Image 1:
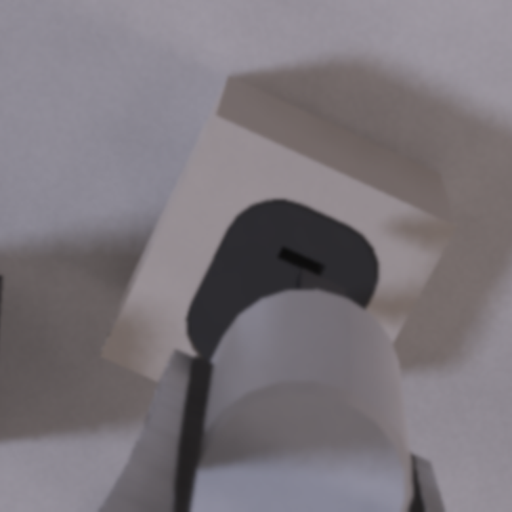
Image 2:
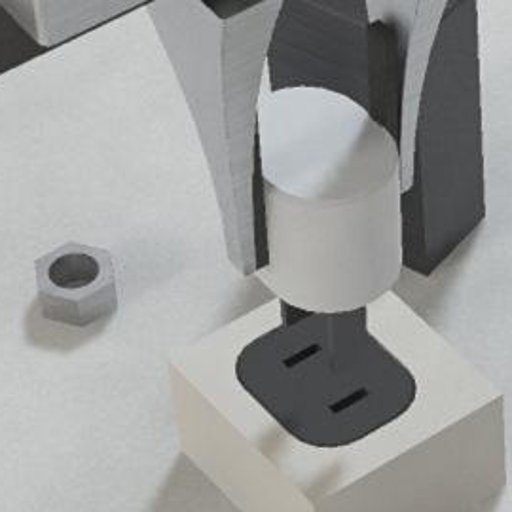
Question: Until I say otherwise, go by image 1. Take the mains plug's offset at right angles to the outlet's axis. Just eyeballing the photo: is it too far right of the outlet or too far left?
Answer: It's too far right.

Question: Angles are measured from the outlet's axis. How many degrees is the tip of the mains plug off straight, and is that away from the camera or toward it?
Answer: 1.7°, away from the camera

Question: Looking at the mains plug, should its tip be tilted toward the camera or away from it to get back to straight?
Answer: toward

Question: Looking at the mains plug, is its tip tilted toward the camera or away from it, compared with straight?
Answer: away

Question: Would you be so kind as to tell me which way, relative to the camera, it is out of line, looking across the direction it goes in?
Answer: Toward the camera
